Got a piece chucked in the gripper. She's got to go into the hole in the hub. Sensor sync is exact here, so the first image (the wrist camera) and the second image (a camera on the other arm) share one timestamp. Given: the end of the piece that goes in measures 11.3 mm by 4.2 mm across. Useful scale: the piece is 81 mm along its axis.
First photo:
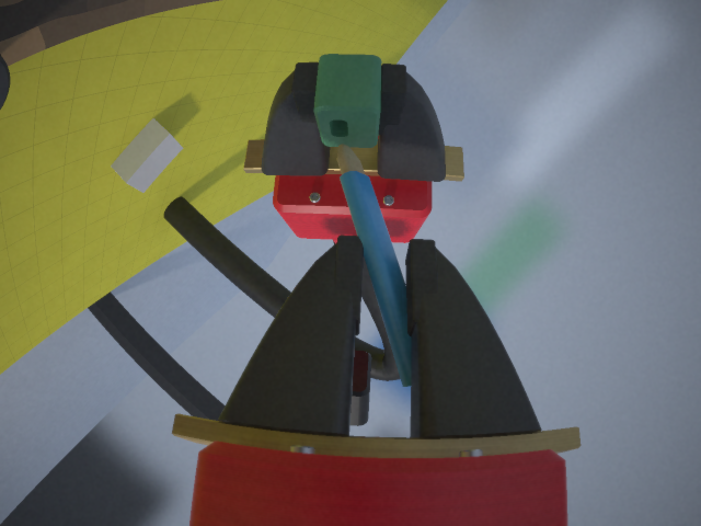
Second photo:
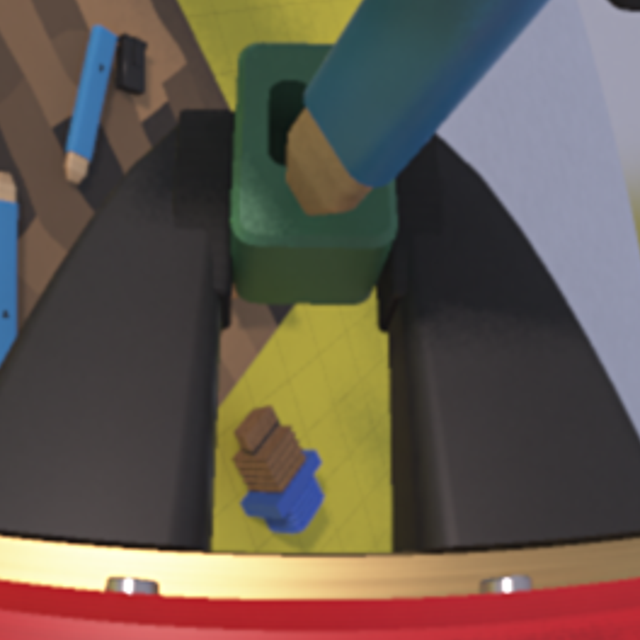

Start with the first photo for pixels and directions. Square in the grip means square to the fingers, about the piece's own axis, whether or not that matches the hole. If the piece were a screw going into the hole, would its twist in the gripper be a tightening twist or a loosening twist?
It would be a loosening twist of 31 degrees.
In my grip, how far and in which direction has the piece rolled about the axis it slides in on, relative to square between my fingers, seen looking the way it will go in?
31° counterclockwise
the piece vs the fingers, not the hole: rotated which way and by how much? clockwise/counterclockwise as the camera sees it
counterclockwise, 31°
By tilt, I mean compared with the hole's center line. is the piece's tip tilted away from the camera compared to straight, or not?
yes
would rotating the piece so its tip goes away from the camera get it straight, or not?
no
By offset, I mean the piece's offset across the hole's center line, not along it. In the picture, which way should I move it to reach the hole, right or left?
left
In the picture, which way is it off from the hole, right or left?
right
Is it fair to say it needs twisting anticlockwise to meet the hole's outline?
No
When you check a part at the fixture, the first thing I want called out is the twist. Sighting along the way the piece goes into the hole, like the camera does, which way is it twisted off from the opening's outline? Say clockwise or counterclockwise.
counterclockwise
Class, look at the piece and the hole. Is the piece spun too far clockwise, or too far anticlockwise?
anticlockwise
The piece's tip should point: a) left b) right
b
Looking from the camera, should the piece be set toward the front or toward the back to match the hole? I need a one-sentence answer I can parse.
It should be set toward the front.
